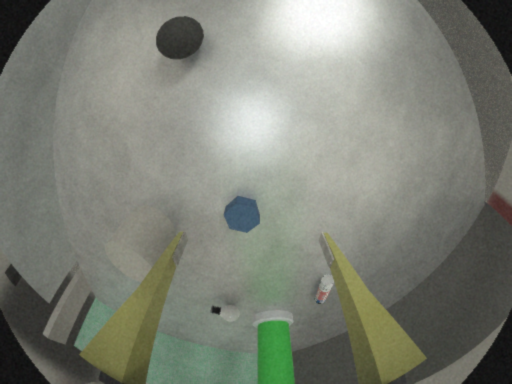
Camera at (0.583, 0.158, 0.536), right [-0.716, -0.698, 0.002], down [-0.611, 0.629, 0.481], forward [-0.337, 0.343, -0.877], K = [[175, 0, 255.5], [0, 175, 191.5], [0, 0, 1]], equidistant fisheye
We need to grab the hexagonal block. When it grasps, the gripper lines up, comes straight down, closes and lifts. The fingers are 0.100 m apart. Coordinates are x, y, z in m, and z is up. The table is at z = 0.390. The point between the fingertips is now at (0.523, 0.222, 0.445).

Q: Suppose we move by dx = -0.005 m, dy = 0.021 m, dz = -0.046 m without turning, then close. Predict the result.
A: It's held firmly, and lifts cleanly.

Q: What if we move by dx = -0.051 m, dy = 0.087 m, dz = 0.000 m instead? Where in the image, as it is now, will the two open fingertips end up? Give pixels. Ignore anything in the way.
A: (190, 294) and (276, 298)

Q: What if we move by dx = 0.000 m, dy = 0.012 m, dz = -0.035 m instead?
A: (191, 217) and (298, 218)

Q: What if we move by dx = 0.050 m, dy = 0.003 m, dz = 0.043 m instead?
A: (97, 235) and (279, 253)

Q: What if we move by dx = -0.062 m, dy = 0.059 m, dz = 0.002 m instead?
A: (210, 293) and (303, 293)

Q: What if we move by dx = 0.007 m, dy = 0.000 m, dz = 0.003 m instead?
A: (178, 232) and (315, 234)

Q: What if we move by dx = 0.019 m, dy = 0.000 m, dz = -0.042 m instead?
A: (184, 193) and (294, 194)

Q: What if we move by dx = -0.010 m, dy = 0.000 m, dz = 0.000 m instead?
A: (197, 242) and (326, 242)
